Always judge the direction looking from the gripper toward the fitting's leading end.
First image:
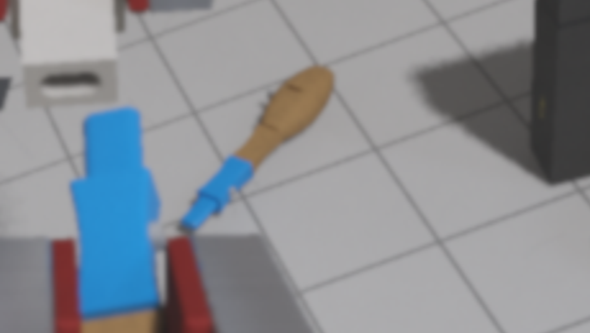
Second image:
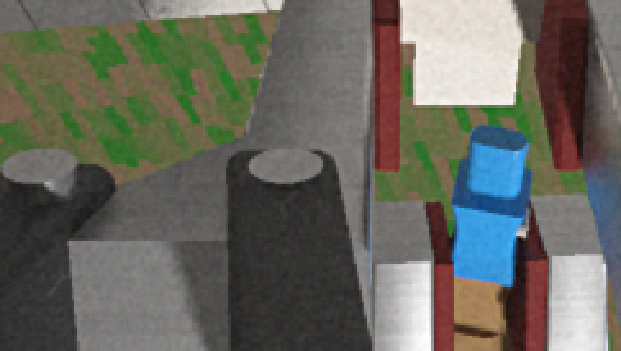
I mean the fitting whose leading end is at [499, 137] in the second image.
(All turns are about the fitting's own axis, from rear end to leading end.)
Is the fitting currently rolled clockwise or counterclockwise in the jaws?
counterclockwise
